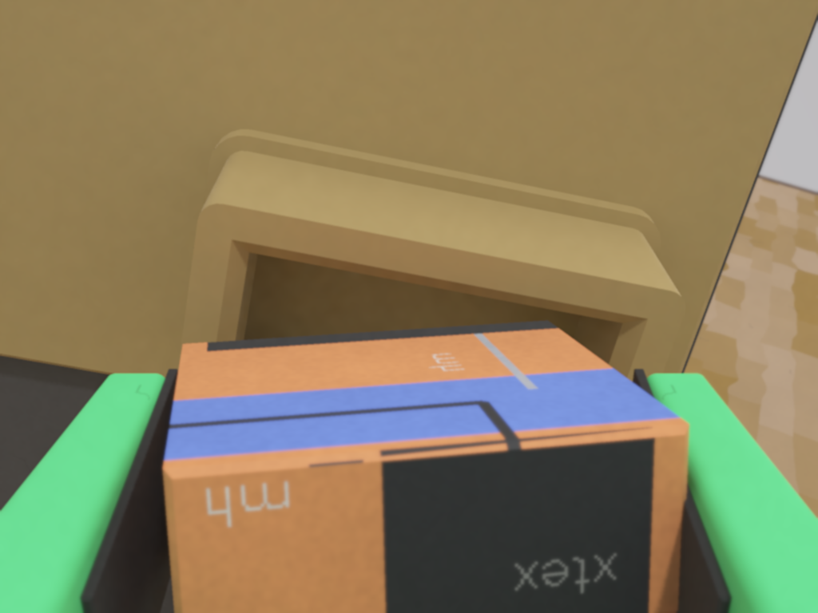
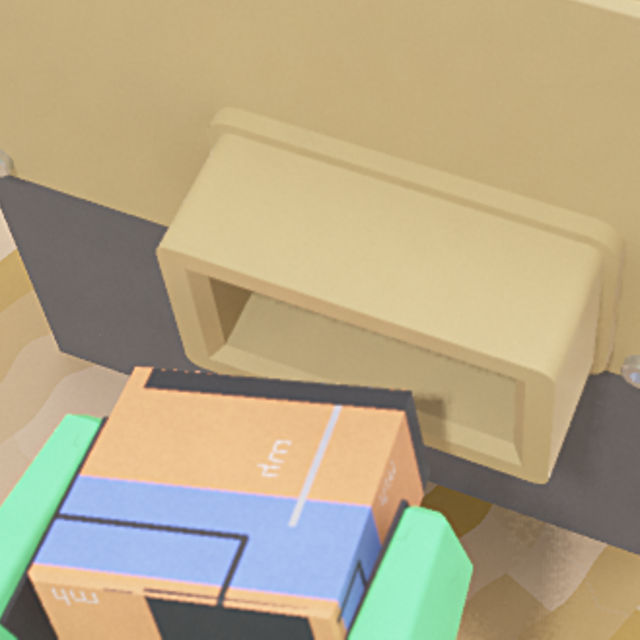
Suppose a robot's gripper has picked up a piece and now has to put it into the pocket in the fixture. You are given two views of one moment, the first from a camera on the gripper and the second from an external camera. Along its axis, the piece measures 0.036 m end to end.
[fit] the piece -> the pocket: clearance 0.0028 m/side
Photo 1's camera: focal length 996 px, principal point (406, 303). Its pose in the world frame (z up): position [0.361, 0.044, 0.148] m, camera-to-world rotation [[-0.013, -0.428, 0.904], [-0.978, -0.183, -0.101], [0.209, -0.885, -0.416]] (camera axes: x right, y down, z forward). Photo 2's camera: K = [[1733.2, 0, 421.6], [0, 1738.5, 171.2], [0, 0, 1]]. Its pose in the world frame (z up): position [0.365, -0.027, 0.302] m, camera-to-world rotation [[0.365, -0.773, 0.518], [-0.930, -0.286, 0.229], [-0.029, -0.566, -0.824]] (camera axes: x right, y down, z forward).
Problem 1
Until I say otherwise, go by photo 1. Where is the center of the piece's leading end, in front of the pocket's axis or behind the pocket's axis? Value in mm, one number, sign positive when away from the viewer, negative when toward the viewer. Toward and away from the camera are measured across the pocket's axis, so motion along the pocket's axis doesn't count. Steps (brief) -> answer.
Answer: Photo 1: leading end at (372, 401), pocket at (420, 375)
Photo 2: leading end at (283, 416), pocket at (356, 369)
Let g be the gap along the axis, d the offset away from photo 1's camera, and s the offset to the right in photo 1
s ≈ -5.5 mm
In photo 1 it looks 2.5 mm out along the axis: 0.49 g + 0.87 d + 0.04 s = 2.5
In photo 2 it looks 9.7 mm out along the axis: 0.91 g + 0.37 d - 0.19 s = 9.7
Solving: g = 10.7 mm, d = -2.9 mm
Final answer: -2.9

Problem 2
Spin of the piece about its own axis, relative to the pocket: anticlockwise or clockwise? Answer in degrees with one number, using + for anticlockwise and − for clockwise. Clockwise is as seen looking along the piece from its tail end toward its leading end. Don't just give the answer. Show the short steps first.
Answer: Across its leading end, its midline runs from (194, 414) to (540, 388)
Matched to the pocket, that would run from (195, 378) to (536, 422)
So it's rolled about 12° anticlockwise
Final answer: 12

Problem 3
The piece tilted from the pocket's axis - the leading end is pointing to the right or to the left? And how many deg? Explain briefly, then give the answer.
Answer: Leading end at (372, 401)
30 mm back along its center line: (426, 517)
If it were straight, that would be at (365, 593)
The difference has a component of 61.7 px to the right
At about 12.53 px/mm, that's 61.7 / 12.53 = 4.9 mm
Its tail end leans asin(4.9 / 30) = 9° that way, so its leading end points to the left
Final answer: Left, 9°

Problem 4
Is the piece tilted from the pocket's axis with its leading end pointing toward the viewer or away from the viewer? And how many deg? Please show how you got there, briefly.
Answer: Leading end at (372, 401)
30 mm back along its center line: (426, 517)
If it were straight, that would be at (365, 593)
The difference has a component of 65.4 px toward the viewer
At about 9.96 px/mm, that's 65.4 / 9.96 = 6.6 mm
Its tail end leans asin(6.6 / 30) = 13° that way, so its leading end points away from the viewer
Final answer: Away, 13°
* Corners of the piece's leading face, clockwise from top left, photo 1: (189, 347), (540, 324), (539, 449), (198, 479)
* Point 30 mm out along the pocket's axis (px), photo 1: (428, 536)
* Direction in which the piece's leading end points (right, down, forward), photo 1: [-0.18, -0.21, 0.96]
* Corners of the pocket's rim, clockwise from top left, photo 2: (199, 280), (510, 384), (508, 455), (219, 356)
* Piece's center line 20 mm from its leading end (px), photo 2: (234, 534)
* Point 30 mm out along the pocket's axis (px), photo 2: (266, 564)
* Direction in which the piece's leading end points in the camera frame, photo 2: [0.25, -0.64, 0.73]
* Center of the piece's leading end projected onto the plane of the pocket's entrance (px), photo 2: (315, 349)
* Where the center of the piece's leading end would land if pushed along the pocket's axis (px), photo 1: (373, 353)

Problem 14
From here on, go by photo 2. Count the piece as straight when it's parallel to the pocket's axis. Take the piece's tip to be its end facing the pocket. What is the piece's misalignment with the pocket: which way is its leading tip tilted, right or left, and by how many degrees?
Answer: Left, 2 degrees

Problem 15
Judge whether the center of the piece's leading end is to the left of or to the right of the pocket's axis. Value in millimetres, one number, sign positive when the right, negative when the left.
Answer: -6.2

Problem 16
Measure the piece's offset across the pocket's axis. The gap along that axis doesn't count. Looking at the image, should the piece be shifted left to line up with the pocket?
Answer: No
